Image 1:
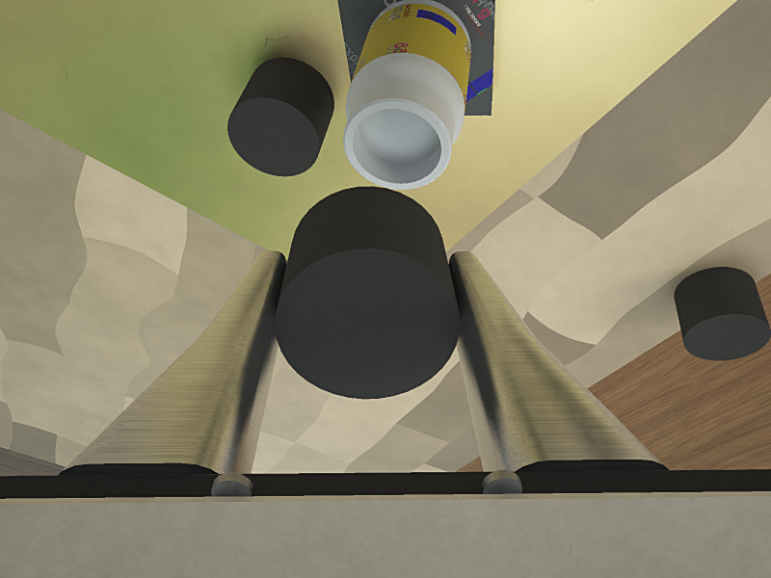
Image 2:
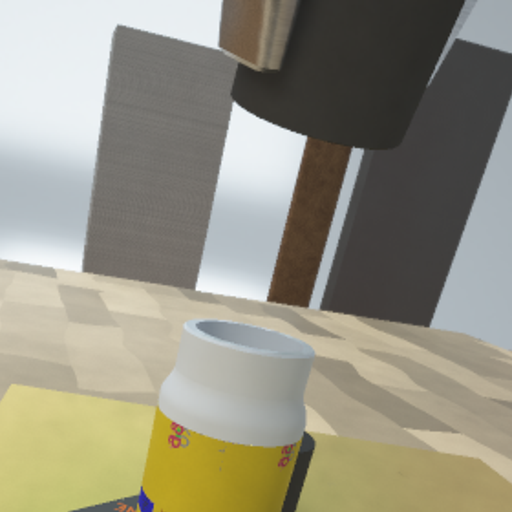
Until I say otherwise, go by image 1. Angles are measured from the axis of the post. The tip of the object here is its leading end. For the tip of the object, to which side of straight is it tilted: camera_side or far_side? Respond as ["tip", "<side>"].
["tip", "far_side"]
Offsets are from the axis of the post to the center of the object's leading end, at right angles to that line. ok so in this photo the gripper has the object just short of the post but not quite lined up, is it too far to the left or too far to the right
too far to the left
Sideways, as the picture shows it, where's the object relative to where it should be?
Too far left
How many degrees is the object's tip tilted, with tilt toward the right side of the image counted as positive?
-6°
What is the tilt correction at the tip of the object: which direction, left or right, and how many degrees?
Right, 6°
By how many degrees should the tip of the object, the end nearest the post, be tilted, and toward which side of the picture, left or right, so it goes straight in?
6° to the right
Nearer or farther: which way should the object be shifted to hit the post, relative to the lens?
Farther
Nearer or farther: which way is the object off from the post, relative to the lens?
Nearer
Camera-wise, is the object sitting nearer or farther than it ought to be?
nearer
